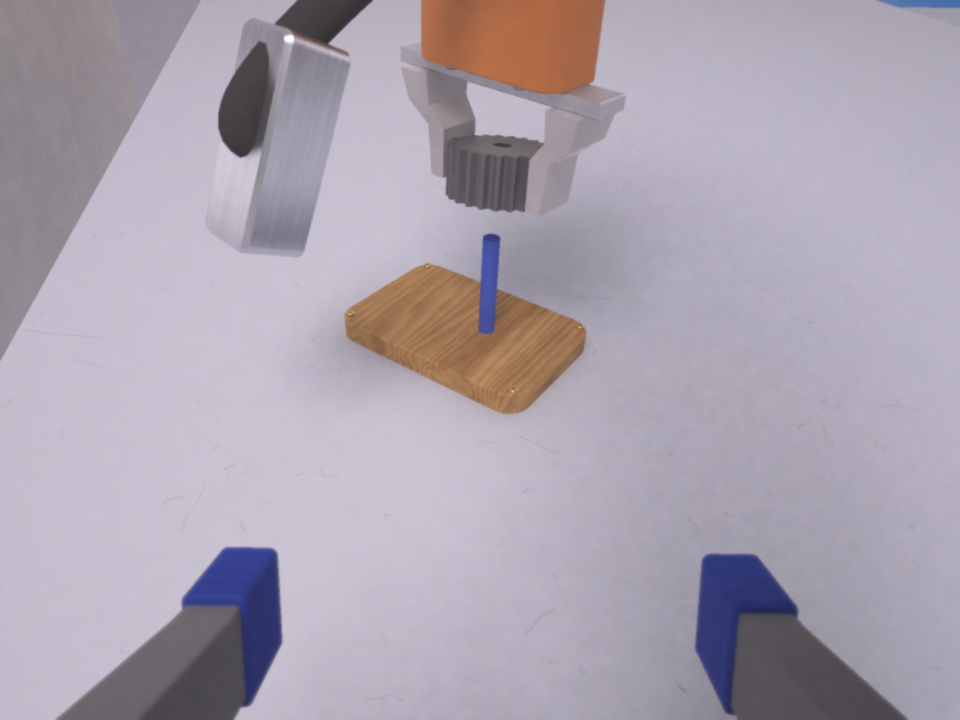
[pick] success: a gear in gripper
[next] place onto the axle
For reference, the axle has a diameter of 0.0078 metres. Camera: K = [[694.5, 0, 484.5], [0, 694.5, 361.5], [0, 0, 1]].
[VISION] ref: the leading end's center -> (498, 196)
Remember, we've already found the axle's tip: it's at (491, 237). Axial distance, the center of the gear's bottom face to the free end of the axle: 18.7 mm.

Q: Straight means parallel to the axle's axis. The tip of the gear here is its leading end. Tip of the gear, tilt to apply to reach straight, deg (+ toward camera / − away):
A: -9°

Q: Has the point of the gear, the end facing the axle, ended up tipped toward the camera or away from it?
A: Toward the camera

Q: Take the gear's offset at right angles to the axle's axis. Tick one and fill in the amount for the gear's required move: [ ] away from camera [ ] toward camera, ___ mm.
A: Toward camera, 1.5 mm

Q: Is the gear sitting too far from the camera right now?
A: Yes

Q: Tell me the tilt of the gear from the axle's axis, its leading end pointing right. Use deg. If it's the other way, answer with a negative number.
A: -1

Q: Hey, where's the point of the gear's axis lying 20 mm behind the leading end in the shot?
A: (502, 149)

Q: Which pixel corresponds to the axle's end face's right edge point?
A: (500, 238)

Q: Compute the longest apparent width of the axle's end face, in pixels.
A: 18 px

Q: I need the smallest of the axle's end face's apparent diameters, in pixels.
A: 8 px

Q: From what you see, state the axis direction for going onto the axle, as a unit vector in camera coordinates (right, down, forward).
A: [-0.05, 0.79, 0.61]

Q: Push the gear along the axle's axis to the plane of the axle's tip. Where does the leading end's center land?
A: (496, 236)
